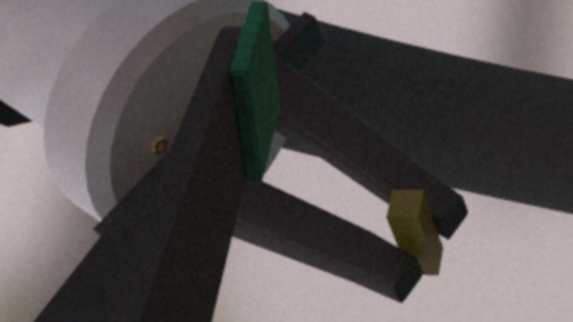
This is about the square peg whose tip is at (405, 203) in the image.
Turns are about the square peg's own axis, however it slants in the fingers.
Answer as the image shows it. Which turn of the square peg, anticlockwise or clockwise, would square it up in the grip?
clockwise

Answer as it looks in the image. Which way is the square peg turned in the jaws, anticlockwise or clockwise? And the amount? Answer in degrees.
anticlockwise, 28.8 degrees
